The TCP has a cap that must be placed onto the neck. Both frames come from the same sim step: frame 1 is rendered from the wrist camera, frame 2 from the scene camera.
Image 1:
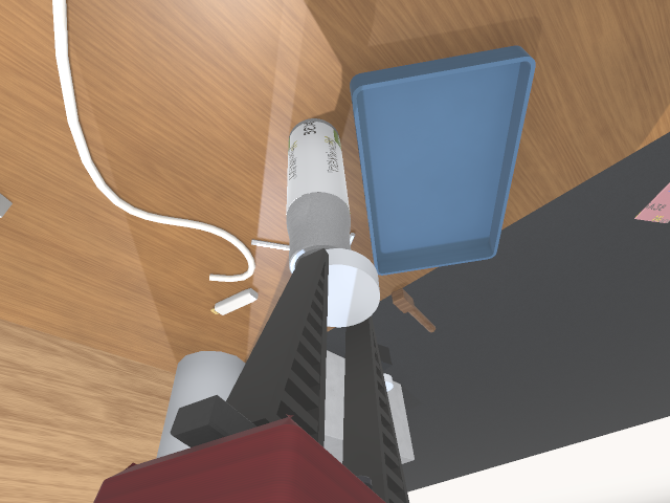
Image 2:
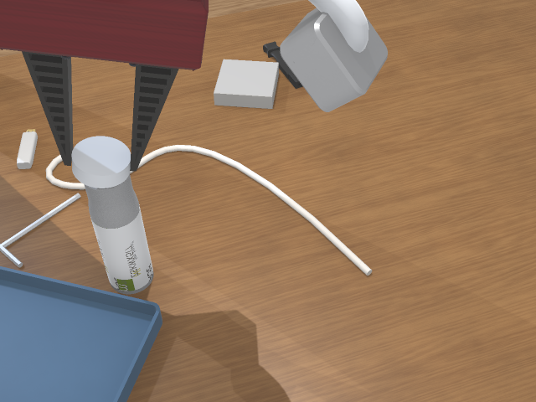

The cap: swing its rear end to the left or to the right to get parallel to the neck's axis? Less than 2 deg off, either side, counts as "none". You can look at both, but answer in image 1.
Right
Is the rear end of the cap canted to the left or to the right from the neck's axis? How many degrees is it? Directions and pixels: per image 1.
Left, 4 deg
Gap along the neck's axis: 13 mm
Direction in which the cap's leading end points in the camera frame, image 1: [0.00, -0.61, 0.79]
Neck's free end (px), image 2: (105, 173)
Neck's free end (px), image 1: (321, 266)
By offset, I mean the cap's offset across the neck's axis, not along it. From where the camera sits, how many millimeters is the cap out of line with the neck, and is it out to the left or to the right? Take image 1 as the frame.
7 mm, to the right
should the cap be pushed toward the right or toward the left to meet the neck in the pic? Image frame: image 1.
toward the left
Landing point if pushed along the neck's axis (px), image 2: (105, 182)
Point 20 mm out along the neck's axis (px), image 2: (99, 150)
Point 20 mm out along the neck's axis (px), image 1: (322, 300)
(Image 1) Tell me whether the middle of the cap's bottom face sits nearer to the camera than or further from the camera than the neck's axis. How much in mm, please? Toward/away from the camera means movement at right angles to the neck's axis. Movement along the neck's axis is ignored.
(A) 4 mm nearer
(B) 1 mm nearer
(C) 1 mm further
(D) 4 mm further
A
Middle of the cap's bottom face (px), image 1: (338, 280)
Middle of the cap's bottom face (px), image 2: (101, 168)
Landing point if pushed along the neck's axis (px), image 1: (336, 259)
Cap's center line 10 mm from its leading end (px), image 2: (101, 156)
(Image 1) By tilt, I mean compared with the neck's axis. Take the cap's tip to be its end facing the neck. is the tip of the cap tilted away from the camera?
yes
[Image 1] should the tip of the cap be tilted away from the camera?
no
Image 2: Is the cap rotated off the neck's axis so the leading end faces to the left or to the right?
Left
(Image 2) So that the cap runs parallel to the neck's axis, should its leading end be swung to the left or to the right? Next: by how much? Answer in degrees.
Right, 11 deg
